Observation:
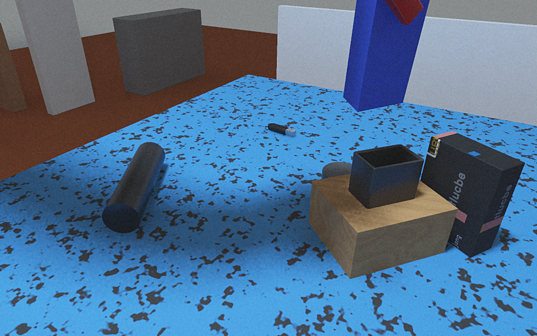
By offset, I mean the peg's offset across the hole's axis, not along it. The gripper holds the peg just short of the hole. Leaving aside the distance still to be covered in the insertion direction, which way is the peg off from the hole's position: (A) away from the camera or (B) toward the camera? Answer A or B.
A
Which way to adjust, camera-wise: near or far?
Near.
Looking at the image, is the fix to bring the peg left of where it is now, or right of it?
The fix is to bring it right.
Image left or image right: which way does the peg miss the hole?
Image left
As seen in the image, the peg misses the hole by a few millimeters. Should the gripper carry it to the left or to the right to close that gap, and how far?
To the right, 18 mm
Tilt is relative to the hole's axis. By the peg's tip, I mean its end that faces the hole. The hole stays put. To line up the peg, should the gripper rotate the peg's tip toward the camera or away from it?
Rotate the tip 11° toward the camera.
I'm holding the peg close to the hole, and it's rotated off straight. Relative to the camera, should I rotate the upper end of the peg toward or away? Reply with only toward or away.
away
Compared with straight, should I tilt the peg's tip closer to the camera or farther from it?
Closer to the camera.
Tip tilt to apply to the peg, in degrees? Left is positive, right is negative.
-2°
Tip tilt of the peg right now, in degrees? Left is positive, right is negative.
+2°
